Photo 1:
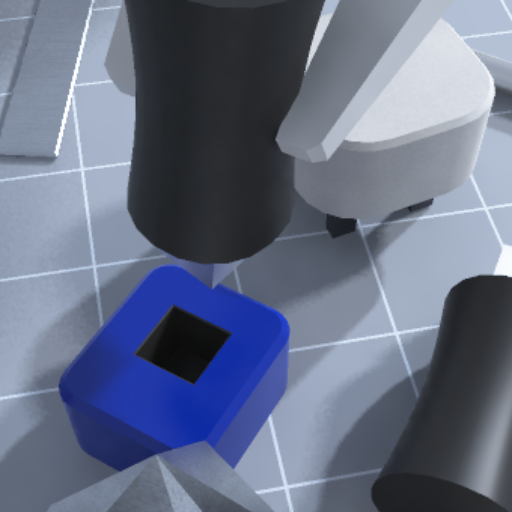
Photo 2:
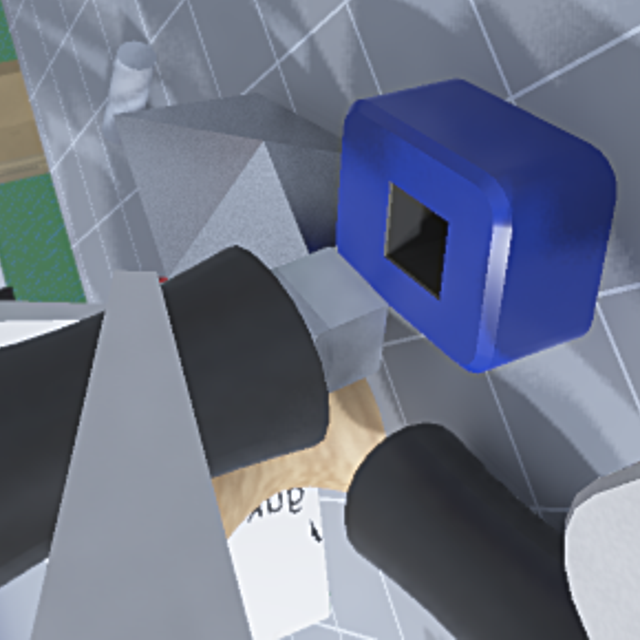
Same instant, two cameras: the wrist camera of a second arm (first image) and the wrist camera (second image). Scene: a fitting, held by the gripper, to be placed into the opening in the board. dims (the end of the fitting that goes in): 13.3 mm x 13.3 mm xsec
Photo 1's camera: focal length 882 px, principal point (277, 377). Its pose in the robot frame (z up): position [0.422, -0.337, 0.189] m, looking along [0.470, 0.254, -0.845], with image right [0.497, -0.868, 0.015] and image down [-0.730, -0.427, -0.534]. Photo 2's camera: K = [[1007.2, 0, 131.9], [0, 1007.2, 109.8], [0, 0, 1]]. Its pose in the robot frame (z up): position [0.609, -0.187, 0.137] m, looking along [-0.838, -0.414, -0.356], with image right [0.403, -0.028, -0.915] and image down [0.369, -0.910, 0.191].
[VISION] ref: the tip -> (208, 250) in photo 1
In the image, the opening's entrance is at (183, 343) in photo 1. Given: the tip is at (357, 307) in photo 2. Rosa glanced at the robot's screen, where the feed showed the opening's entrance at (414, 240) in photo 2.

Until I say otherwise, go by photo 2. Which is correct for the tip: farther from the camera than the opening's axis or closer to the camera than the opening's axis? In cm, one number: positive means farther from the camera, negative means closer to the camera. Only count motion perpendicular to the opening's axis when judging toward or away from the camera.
-0.8

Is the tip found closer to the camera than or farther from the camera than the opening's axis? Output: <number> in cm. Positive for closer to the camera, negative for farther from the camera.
0.8

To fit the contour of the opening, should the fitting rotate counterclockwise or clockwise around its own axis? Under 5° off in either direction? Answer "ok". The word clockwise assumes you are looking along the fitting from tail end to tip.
Counterclockwise

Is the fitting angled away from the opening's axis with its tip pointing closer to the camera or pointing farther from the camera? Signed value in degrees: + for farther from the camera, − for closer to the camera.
-3

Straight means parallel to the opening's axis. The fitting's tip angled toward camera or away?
toward

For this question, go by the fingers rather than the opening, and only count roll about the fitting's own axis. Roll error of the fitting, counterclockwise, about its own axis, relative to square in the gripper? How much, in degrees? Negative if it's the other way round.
-9

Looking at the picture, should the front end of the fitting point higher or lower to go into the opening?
lower

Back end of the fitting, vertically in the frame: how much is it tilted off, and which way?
5°, down
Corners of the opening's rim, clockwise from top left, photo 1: (173, 305), (230, 333), (193, 383), (135, 353)
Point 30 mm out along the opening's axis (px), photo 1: (169, 243)
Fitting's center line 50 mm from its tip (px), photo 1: (222, 24)
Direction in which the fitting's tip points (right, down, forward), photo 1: [-0.11, 0.50, 0.86]
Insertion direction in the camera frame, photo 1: [-0.02, 0.53, 0.85]
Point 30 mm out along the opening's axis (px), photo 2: (249, 288)
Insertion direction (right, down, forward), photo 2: [0.91, -0.19, 0.36]
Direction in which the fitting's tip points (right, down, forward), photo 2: [0.90, -0.28, 0.33]
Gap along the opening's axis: 1.8 cm
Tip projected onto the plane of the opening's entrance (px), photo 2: (457, 275)
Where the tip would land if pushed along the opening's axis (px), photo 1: (212, 308)

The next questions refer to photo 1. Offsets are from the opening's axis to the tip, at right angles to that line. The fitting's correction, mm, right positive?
-7 mm
